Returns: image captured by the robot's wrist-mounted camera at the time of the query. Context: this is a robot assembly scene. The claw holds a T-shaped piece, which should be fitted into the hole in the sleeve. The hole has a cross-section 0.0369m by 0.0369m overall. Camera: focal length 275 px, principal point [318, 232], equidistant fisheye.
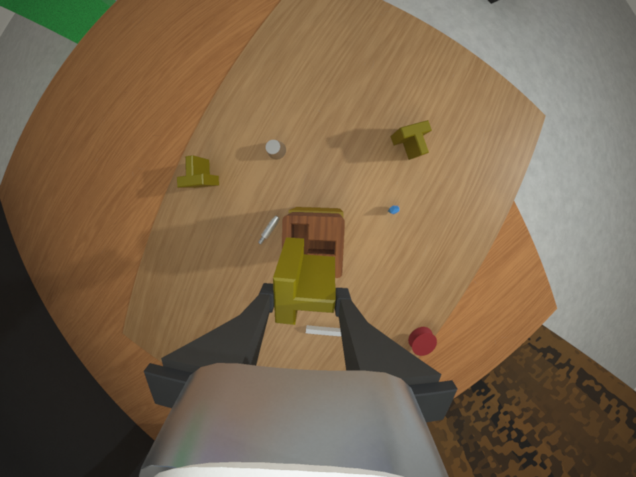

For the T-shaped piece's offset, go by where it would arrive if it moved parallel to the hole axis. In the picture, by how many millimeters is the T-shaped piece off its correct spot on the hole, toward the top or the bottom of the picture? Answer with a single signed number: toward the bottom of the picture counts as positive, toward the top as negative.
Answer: +5 mm
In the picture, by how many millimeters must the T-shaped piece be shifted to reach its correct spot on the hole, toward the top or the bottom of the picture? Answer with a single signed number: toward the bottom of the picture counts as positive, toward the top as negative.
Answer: -5 mm
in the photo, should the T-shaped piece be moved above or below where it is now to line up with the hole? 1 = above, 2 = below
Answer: 1
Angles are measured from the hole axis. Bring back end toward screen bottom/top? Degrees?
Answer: Toward screen top, 18°
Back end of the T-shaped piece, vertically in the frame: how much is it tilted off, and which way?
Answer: 18°, down
